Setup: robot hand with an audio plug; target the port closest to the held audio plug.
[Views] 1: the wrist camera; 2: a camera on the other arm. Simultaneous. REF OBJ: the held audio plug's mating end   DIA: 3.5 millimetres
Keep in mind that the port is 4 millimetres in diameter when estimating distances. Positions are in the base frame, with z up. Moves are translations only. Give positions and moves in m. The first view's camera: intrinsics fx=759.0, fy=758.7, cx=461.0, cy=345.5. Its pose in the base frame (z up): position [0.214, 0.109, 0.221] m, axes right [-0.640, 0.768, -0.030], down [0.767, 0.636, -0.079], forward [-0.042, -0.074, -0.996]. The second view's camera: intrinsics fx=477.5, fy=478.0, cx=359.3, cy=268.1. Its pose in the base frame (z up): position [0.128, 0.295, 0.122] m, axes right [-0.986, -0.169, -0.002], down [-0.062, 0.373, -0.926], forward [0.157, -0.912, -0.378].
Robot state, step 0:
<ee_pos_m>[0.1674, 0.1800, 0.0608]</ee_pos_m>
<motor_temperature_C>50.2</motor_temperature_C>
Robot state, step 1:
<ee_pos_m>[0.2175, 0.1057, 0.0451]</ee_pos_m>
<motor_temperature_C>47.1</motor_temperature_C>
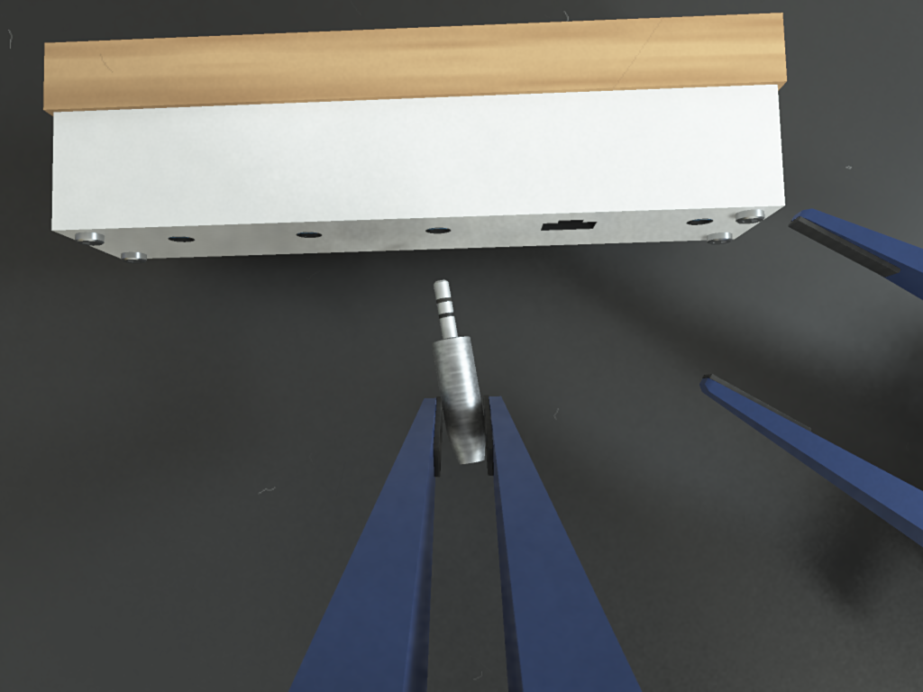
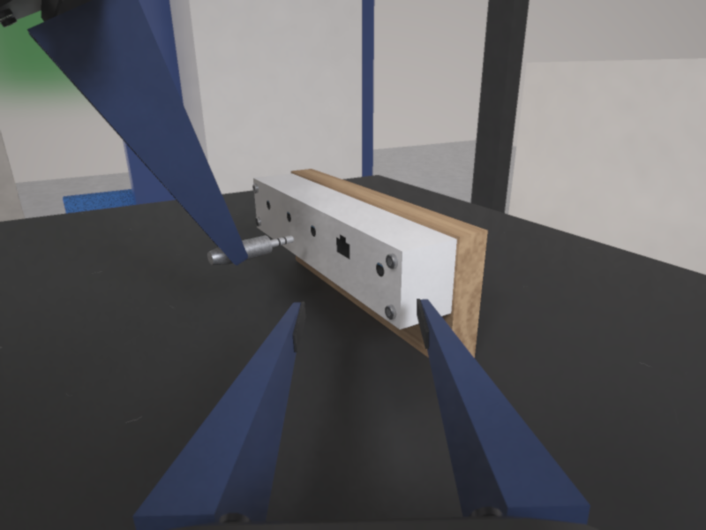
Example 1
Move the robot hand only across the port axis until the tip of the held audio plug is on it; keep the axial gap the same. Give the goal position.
[0.2176, 0.1056, 0.0471]
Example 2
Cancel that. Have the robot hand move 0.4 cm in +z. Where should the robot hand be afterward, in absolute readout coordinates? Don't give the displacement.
[0.2175, 0.1057, 0.0491]
